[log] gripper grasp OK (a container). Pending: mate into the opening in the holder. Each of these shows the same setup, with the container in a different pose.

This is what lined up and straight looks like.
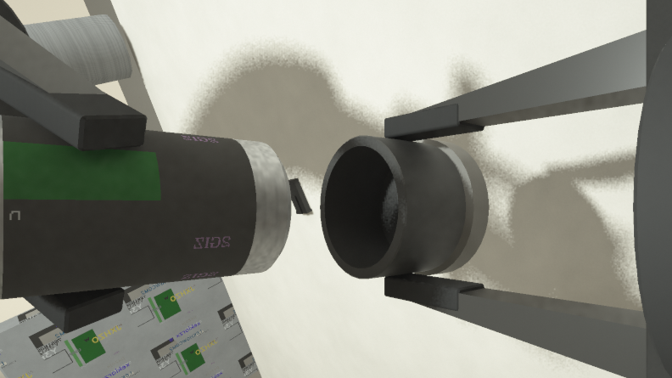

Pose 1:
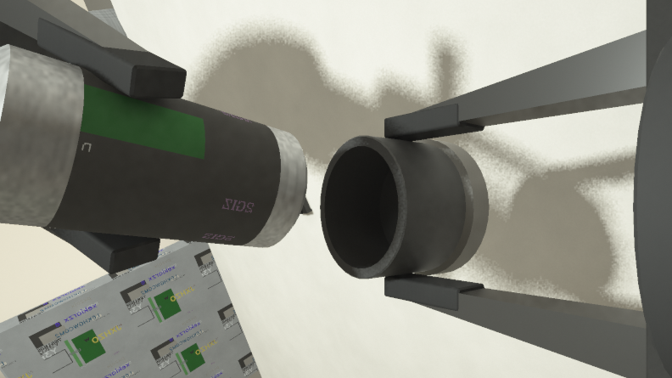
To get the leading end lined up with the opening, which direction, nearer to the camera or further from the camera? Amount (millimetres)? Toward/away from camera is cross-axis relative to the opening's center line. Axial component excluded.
nearer, 8.9 mm
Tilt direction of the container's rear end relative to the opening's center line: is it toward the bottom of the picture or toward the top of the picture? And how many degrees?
up, 9°
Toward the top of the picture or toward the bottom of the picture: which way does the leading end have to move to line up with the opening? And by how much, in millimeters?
down, 4.7 mm
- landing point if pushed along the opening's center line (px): [341, 191]

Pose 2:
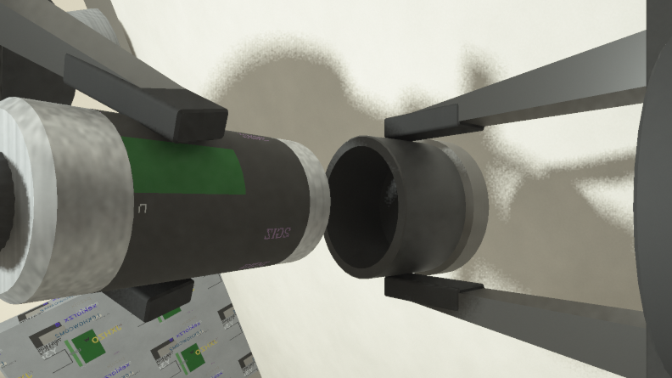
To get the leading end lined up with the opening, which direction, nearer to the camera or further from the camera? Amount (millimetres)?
nearer, 3.2 mm
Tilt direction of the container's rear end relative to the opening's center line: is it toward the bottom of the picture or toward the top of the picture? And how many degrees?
0°
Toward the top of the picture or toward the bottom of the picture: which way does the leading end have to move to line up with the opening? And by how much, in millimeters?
down, 1.5 mm
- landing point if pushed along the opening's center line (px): [351, 202]

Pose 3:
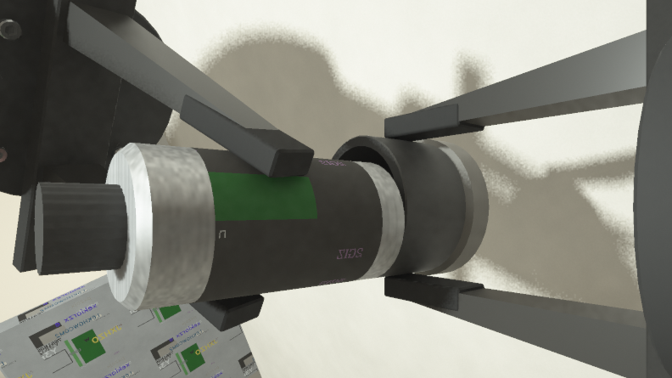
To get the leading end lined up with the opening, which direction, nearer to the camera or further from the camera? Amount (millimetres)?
further, 6.8 mm
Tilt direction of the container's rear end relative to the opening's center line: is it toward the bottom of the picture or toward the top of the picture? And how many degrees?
0°
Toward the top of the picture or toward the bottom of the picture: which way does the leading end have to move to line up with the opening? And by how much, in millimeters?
up, 3.9 mm
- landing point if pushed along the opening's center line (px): [371, 220]

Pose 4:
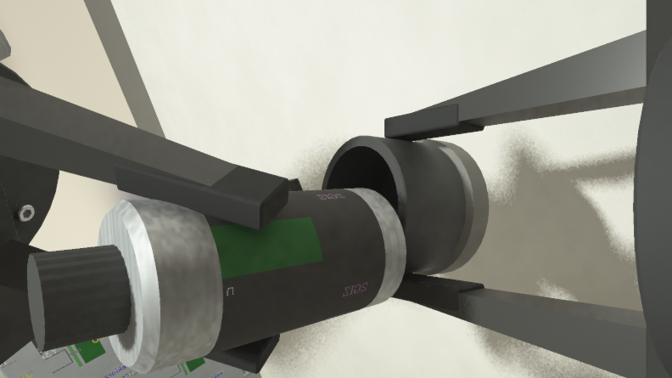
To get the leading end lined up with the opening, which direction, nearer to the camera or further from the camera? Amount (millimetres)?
further, 7.0 mm
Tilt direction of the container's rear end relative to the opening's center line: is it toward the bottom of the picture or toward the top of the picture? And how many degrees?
down, 4°
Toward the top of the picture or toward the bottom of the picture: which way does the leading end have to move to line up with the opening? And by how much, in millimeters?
up, 11.3 mm
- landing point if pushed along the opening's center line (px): [373, 245]

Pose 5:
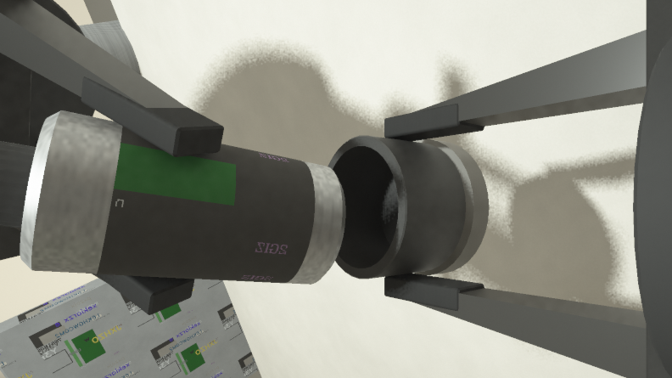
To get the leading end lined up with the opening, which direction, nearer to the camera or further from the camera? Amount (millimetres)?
further, 0.3 mm
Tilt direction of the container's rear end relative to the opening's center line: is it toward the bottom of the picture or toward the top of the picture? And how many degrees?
up, 8°
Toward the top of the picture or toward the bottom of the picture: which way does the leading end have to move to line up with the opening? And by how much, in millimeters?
up, 5.0 mm
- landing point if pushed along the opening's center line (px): [358, 224]

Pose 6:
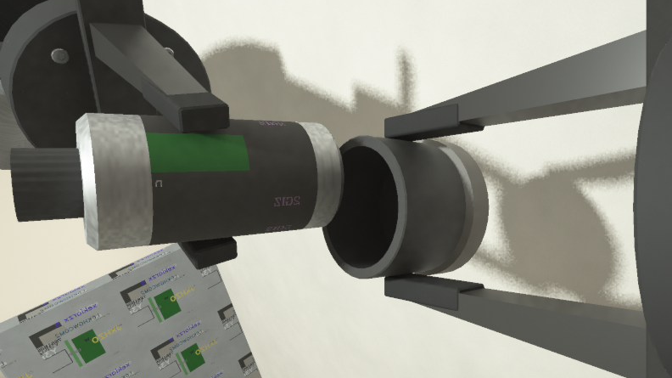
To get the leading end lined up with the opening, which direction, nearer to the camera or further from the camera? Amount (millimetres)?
nearer, 15.6 mm
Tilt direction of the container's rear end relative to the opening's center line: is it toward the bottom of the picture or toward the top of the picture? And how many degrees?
down, 4°
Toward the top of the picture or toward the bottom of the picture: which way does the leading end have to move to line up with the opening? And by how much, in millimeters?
down, 9.5 mm
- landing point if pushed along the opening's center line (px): [329, 175]

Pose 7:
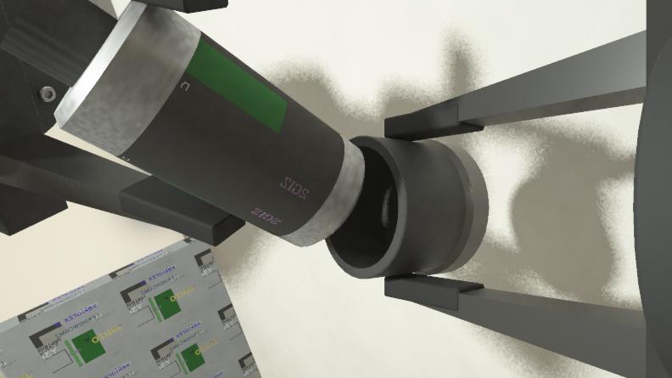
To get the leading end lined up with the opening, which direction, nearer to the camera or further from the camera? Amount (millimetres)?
nearer, 1.2 mm
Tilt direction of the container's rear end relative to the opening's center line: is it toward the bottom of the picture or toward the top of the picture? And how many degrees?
up, 27°
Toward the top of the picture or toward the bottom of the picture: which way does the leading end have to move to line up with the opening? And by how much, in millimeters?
down, 3.0 mm
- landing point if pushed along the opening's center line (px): [355, 197]
